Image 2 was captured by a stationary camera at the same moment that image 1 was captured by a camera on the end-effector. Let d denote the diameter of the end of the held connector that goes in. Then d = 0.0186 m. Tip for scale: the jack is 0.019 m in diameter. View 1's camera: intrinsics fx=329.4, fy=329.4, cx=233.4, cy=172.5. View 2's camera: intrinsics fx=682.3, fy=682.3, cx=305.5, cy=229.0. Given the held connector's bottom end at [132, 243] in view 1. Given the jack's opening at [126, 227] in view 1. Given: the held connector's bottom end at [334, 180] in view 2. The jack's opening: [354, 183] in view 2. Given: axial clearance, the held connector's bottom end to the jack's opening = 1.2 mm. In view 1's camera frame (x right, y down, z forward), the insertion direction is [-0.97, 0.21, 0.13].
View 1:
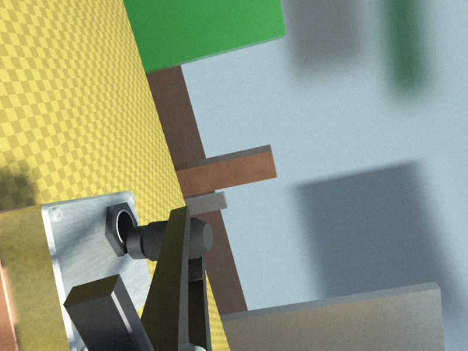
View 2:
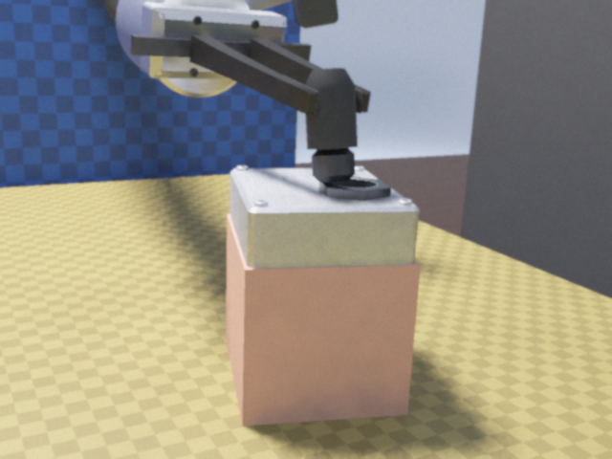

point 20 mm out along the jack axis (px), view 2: [357, 137]

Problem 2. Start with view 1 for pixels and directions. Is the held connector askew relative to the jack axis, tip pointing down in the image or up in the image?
up
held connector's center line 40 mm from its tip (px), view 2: [329, 86]
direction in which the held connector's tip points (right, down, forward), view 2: [0.06, 0.99, 0.14]
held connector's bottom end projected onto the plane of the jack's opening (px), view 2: [334, 183]

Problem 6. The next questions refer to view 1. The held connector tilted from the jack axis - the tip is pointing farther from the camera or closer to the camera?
farther
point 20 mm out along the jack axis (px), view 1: [159, 221]
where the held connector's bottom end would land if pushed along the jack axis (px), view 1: [130, 243]

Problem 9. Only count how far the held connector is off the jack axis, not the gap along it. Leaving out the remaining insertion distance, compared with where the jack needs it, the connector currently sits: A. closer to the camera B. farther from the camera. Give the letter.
B

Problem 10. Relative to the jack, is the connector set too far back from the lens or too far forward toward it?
Too far back from the lens, 1.9 mm.
